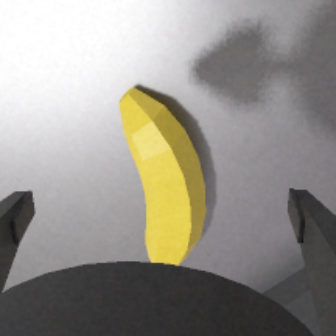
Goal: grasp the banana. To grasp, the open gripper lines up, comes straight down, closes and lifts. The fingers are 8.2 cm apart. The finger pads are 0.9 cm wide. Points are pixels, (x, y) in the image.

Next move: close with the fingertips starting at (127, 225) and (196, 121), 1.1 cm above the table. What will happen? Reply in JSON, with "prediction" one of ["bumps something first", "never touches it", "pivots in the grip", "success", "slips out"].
{"prediction": "success"}
